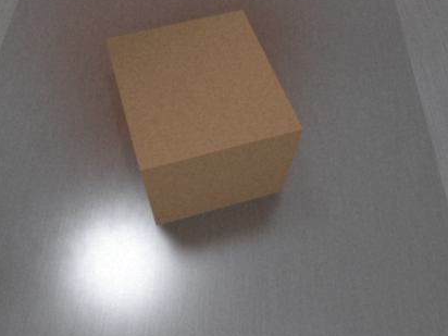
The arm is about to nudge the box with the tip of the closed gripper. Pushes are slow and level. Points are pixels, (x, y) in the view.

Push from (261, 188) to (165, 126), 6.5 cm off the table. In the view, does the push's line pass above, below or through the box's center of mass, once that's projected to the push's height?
Below it

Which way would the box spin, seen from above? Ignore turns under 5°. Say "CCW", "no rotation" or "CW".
CW
